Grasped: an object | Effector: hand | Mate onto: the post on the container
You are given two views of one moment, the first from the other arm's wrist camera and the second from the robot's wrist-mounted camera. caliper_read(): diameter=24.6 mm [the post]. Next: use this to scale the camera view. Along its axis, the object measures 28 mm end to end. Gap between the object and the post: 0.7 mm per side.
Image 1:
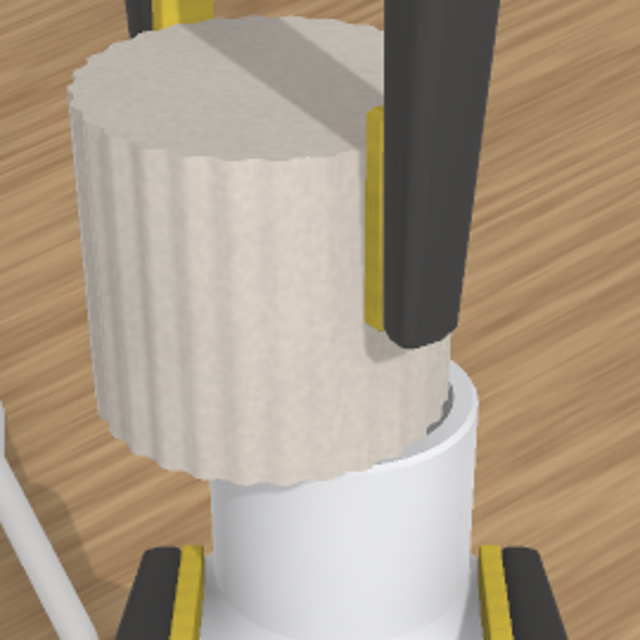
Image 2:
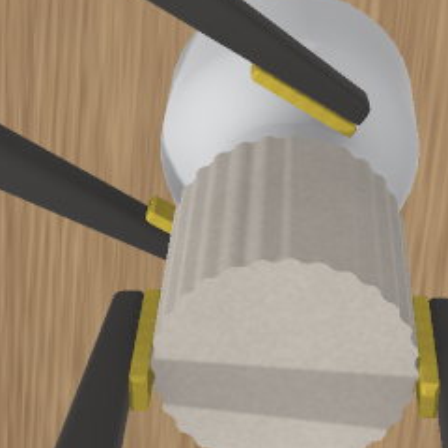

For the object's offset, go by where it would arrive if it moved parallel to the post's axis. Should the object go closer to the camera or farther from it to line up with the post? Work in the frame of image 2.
Farther
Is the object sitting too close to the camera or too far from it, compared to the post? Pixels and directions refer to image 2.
Too close
